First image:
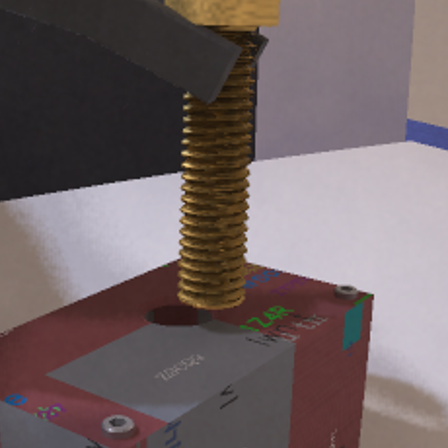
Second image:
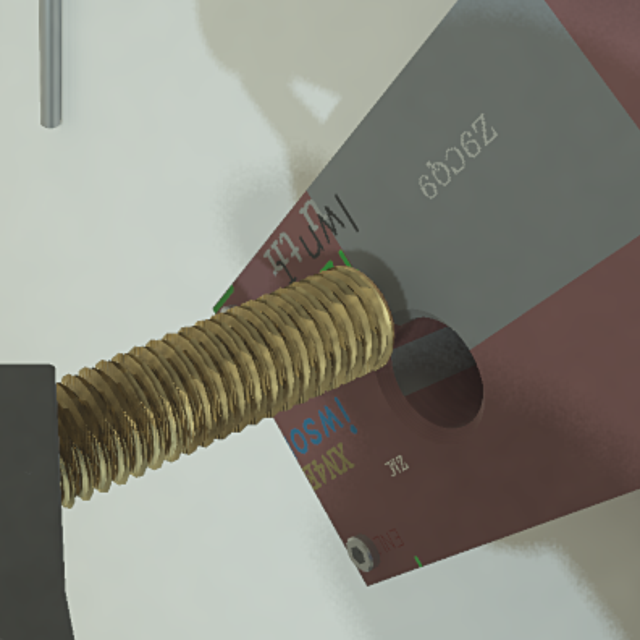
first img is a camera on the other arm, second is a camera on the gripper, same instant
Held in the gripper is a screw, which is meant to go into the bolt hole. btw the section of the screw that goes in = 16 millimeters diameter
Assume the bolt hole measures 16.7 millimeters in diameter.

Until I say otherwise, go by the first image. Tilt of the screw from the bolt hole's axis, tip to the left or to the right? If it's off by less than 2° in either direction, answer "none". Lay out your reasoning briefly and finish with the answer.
Tip at [211, 299]
50 mm back along its center line: [219, 84]
If it were straight, that would be at [216, 85]
The difference has a component of 3.0 px to the right
At about 4.59 px/mm, that's 3.0 / 4.59 = 0.7 mm
Its back end leans asin(0.7 / 50) = 1° that way, so its tip points to the left
Final answer: none
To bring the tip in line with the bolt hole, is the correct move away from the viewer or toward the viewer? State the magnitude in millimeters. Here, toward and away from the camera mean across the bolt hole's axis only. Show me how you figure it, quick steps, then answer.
The first image: tip at [211, 299], bolt hole at [178, 310]
The second image: tip at [356, 317], bolt hole at [425, 377]
Let g be the gap along the axis, d the offset away from the first image's camera, and s the offset to the right in the first image
s ≈ 7.7 mm
In the first image it looks 2.7 mm out along the axis: 0.93 g + 0.38 d - 0.01 s = 2.7
In the second image it looks -11.4 mm across the axis (down is positive): 0.69 d - 0.72 s = -11.4
Solving: g = 6.5 mm, d = -8.5 mm
Final answer: Away, 8.5 mm
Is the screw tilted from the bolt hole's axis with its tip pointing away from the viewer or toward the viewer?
Toward
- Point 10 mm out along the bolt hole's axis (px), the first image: [179, 271]
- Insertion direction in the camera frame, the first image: [-0.03, 0.92, 0.40]
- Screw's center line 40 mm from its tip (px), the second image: [108, 423]
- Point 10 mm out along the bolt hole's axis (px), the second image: [369, 401]
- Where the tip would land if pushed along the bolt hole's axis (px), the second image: [392, 302]
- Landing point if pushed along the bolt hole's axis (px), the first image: [210, 324]
